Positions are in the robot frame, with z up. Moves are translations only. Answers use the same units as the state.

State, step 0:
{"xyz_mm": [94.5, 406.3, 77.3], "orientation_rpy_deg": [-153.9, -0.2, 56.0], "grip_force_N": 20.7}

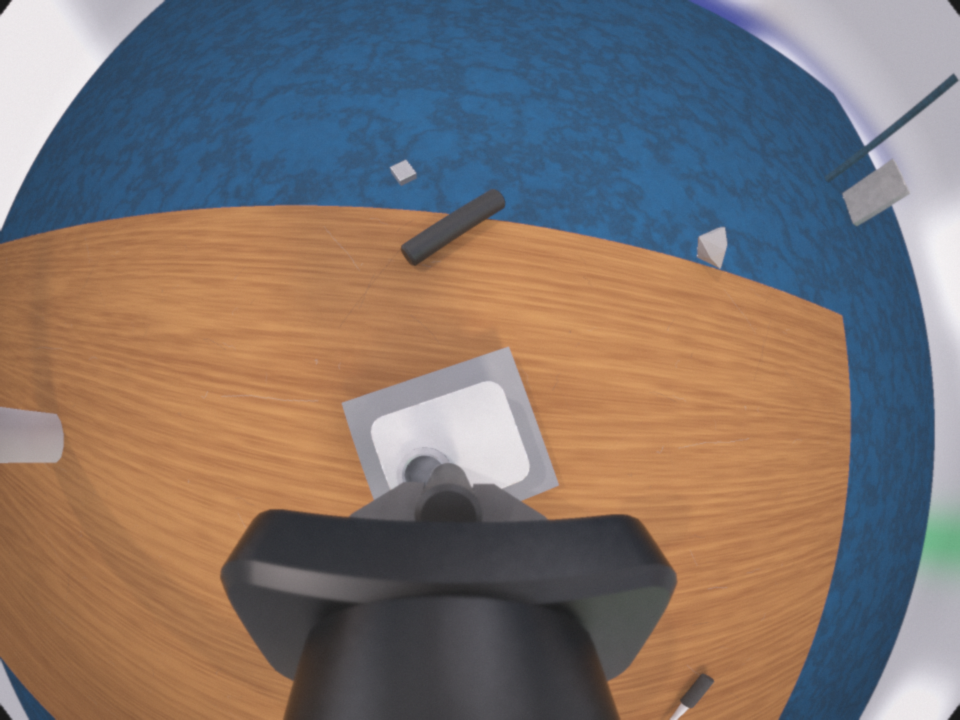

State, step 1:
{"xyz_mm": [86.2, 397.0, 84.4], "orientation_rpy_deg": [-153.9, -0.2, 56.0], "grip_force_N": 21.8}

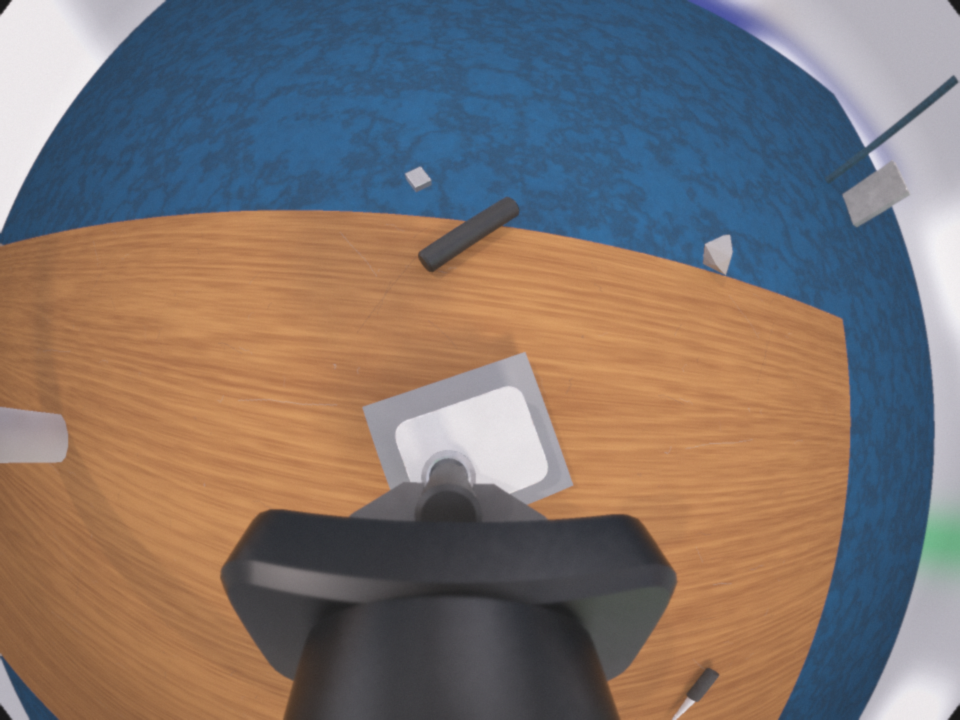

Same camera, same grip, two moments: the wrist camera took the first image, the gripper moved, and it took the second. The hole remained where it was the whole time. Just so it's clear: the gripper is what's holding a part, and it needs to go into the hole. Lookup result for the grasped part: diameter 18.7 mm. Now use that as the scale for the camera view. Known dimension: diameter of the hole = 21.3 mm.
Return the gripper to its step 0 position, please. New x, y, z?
[94.5, 406.3, 77.3]
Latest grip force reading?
21.8 N
